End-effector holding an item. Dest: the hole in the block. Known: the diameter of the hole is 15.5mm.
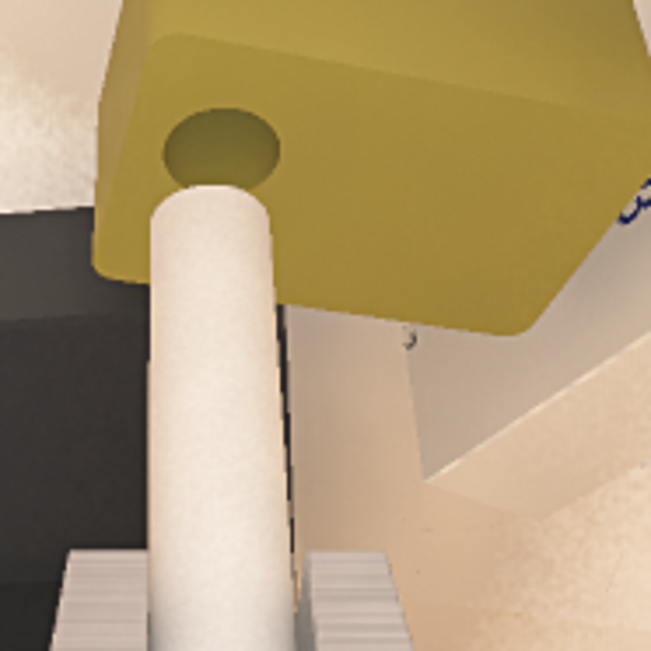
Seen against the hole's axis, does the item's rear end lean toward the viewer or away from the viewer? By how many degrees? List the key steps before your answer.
If it were straight, the item would be seen about 47° from end-on
It's seen about 47° from end-on
Its rear end leans 47 - 47 = 0°
Final answer: 0°
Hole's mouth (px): (221, 153)
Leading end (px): (209, 228)
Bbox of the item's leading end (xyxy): [150, 184, 269, 268]
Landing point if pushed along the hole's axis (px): (207, 153)
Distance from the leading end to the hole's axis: 1.9 mm
